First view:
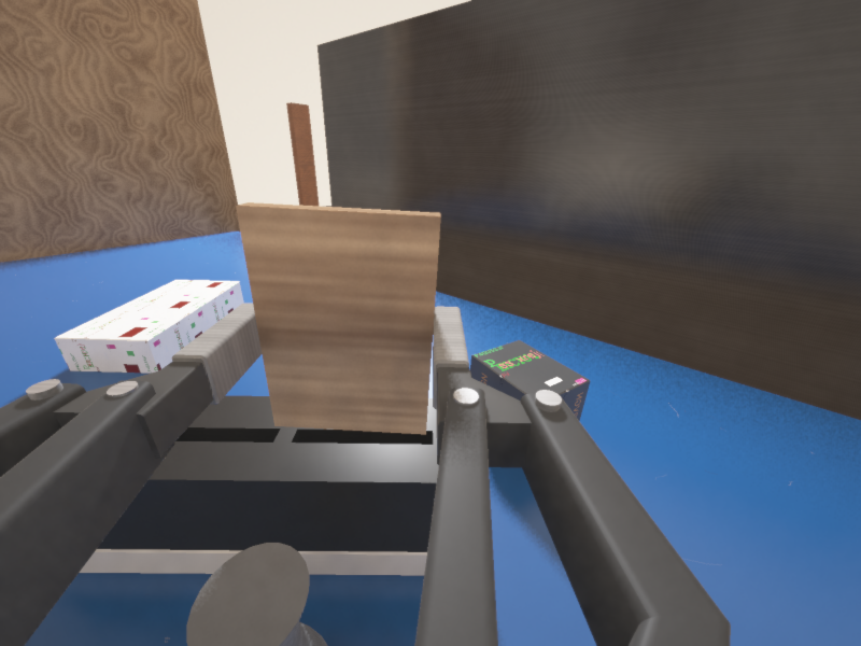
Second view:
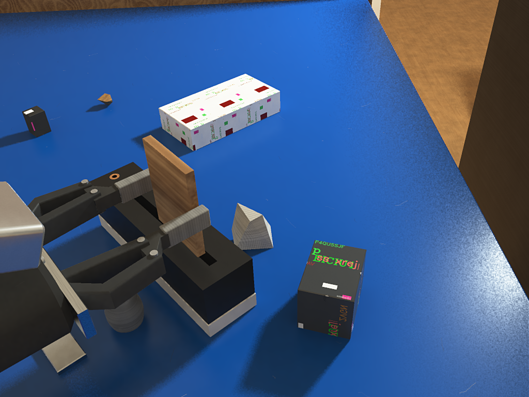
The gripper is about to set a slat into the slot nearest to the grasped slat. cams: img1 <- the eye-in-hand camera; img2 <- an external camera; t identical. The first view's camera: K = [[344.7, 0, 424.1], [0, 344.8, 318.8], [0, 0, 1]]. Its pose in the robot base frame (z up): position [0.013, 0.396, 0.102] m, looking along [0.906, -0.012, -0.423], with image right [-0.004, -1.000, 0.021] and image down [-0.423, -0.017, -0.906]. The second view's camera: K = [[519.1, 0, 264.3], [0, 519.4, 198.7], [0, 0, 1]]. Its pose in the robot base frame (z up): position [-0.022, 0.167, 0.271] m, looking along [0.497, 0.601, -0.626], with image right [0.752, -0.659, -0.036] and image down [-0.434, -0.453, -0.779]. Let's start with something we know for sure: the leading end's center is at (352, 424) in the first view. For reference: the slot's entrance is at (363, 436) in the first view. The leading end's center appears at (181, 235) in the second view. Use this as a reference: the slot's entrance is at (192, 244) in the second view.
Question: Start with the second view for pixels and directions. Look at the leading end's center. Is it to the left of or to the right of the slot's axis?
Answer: left

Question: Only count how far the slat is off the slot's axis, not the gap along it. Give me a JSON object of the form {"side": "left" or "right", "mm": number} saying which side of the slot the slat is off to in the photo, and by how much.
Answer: {"side": "left", "mm": 6.5}

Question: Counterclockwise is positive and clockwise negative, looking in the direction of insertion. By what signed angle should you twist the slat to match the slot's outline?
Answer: +1.6°

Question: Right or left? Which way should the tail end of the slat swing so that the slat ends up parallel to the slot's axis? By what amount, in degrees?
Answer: 0.5 degrees left
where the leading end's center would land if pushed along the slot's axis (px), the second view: (183, 247)
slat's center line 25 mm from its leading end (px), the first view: (349, 363)
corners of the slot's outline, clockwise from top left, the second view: (168, 229), (176, 225), (217, 261), (209, 266)
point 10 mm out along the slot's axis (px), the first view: (362, 415)
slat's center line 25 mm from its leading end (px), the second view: (176, 209)

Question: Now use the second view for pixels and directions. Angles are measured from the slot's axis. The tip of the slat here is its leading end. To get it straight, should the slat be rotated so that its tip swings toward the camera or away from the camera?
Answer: Toward the camera

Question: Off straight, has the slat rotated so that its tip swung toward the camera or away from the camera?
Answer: Away from the camera
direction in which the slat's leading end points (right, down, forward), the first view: [-0.05, 0.90, 0.43]
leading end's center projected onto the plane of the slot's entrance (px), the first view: (354, 448)
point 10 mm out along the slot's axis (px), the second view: (190, 234)
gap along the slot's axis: 11.4 mm
